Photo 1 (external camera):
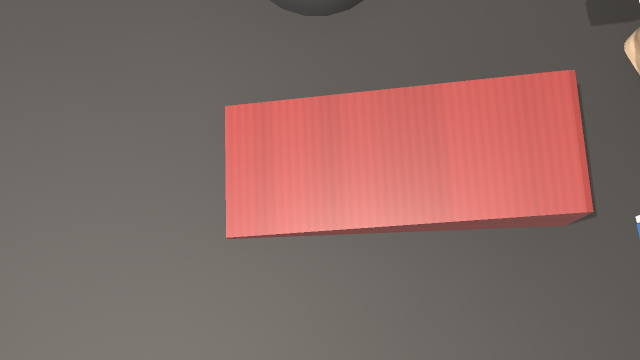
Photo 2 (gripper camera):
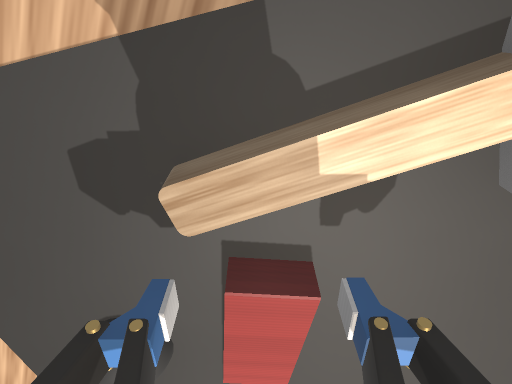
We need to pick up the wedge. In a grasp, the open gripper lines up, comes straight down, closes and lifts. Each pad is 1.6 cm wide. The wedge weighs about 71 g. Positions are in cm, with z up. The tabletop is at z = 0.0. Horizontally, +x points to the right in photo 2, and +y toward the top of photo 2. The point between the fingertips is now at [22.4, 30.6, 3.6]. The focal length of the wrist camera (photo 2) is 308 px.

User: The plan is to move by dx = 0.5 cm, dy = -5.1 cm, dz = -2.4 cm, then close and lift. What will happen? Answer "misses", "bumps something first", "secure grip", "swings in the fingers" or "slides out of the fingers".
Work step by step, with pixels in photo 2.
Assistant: Open fingertips: [206, 323] and [327, 322]
Their height above the table: 1.2 cm
Way in: clear.
The fingers overlap it by 0.8 cm from their tips.
Width at the pads: 4.7 cm
Once gripped, the pads press on it about 5° from head-on.
Weight: about 71 g
Center of mass: [264, 323], 0.5 cm horizontally from the middle of where it's gripped
The pads can hold that.
Answer: secure grip
